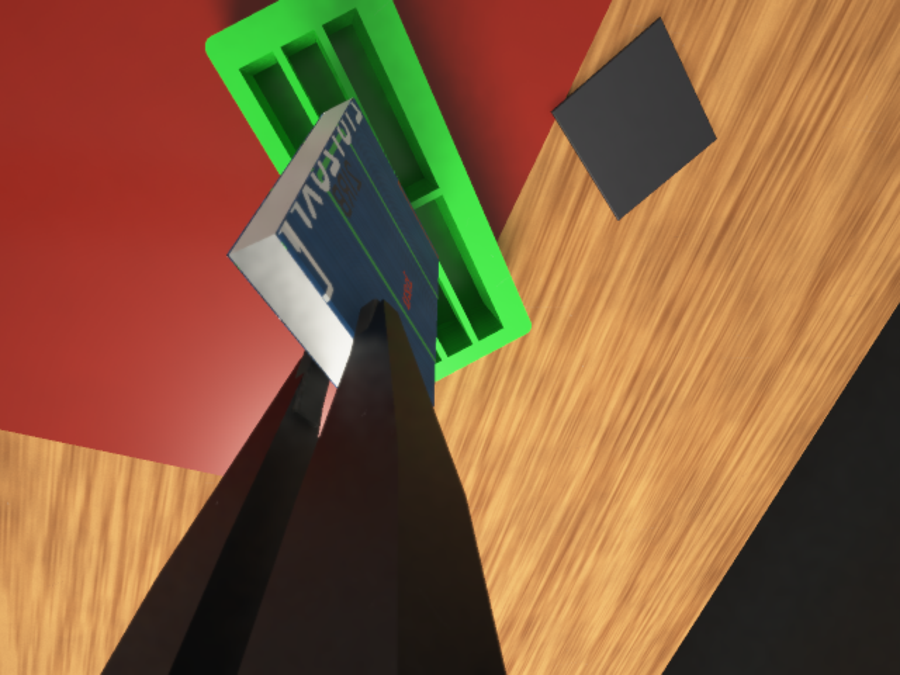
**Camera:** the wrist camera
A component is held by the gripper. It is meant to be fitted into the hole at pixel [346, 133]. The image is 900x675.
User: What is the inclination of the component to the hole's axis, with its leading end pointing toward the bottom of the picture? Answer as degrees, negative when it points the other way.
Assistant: -15
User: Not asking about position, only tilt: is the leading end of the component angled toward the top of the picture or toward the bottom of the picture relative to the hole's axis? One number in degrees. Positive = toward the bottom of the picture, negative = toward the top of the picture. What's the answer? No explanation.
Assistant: -15
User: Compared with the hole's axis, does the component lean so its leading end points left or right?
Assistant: Right
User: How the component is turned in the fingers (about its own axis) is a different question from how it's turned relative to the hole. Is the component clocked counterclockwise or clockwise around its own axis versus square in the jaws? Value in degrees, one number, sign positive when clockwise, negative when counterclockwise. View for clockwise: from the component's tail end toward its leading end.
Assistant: +14
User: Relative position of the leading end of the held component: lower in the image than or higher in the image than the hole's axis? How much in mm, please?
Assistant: Lower, 22.0 mm
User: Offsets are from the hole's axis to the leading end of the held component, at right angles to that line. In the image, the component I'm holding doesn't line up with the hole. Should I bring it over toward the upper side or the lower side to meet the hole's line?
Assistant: upper
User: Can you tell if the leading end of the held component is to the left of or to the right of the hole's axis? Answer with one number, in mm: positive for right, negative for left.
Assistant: +14.0
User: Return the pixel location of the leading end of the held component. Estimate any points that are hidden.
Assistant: [386, 190]
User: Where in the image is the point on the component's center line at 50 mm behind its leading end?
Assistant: [371, 250]
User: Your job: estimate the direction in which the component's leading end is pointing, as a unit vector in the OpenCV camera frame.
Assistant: [0.00, -0.63, 0.78]
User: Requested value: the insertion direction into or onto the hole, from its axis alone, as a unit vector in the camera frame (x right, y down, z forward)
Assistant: [-0.21, -0.39, 0.90]
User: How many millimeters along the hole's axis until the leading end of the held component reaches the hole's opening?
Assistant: Can't tell exactly when looking along the axis: roughly 0 to 24 mm. A look from the side would help.
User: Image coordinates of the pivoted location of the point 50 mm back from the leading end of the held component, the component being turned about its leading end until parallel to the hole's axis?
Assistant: [401, 211]
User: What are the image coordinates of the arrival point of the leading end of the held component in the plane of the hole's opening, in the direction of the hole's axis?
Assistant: [383, 187]
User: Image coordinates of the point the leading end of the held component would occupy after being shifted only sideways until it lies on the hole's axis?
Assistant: [347, 134]
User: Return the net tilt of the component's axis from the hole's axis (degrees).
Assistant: 19°
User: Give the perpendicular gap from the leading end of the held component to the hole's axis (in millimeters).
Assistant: 26.0 mm
